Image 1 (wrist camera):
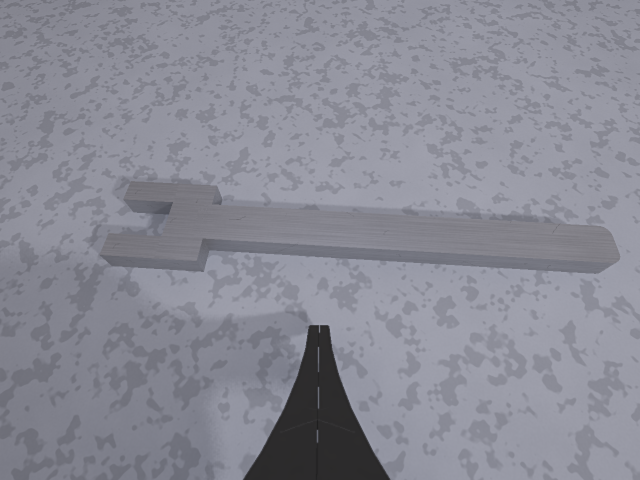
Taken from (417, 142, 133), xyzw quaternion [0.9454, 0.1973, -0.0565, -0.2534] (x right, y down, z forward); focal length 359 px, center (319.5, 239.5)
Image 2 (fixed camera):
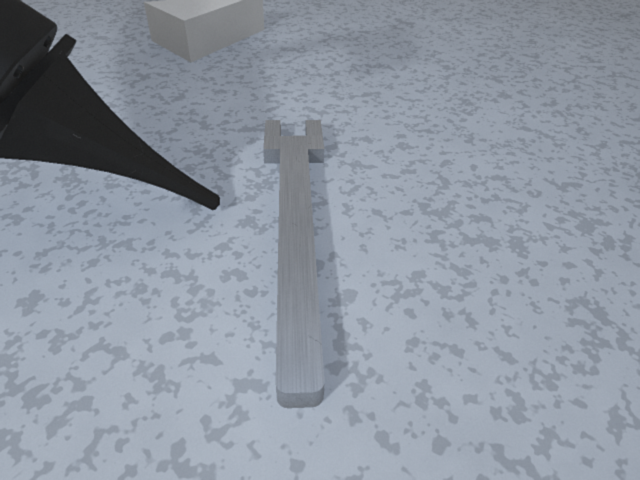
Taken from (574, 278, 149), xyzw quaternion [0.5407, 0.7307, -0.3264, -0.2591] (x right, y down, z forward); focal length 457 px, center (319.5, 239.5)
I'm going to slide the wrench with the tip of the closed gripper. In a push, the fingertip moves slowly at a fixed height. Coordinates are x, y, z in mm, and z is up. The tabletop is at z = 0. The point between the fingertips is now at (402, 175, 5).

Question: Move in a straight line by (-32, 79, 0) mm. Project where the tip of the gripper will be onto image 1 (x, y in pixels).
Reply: (325, 153)

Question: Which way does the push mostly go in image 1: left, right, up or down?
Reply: up

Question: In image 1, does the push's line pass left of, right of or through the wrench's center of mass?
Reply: Left of it

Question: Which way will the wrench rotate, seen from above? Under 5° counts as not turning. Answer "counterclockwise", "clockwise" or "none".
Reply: clockwise
